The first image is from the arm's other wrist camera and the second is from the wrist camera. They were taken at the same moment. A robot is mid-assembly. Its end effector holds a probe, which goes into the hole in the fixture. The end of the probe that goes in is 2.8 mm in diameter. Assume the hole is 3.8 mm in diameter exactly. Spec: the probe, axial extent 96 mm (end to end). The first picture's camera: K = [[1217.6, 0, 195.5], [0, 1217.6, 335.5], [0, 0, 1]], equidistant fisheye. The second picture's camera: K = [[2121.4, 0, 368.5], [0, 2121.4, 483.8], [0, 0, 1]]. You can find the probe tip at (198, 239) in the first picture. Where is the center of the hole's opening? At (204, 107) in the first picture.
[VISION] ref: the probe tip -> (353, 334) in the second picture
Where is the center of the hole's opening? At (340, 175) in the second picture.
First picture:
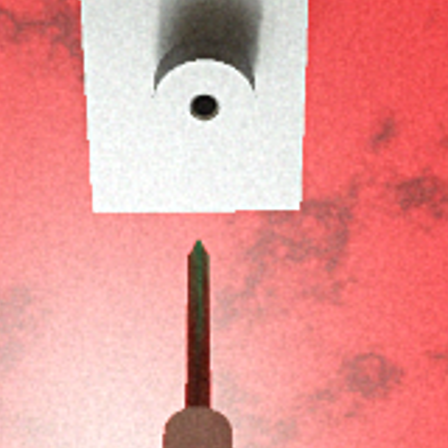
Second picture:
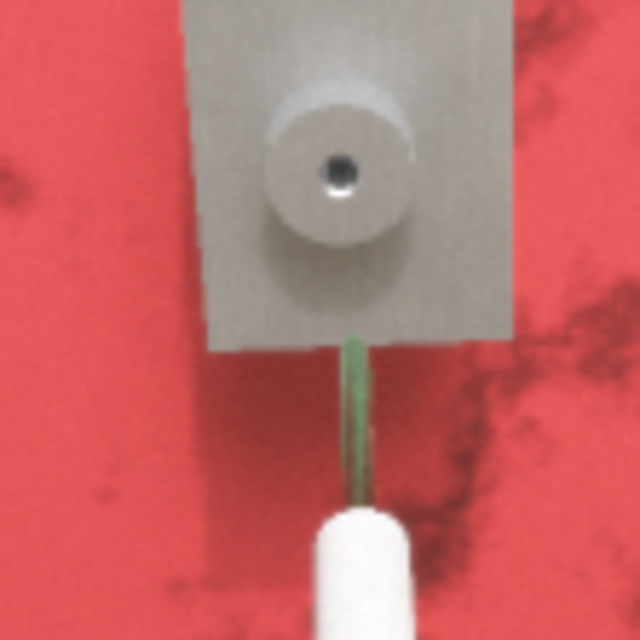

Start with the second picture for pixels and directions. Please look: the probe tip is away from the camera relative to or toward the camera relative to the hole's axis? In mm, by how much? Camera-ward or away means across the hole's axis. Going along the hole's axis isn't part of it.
0.0 mm

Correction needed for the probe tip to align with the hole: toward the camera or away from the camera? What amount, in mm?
0.0 mm

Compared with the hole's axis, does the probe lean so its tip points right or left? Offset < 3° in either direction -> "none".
none

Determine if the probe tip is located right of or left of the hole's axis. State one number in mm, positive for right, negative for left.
+1.0
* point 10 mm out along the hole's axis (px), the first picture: (204, 137)
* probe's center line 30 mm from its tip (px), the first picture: (198, 388)
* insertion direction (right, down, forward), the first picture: [0.00, -0.61, 0.79]
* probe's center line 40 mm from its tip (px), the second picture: (362, 569)
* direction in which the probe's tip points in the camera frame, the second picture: [-0.02, -0.51, 0.86]
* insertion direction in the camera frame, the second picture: [-0.02, -0.51, 0.86]
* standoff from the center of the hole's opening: 38.3 mm
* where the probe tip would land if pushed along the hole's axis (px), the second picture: (349, 175)
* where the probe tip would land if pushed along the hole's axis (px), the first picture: (198, 107)

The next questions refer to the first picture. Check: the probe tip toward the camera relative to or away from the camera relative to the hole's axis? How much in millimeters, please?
0.0 mm
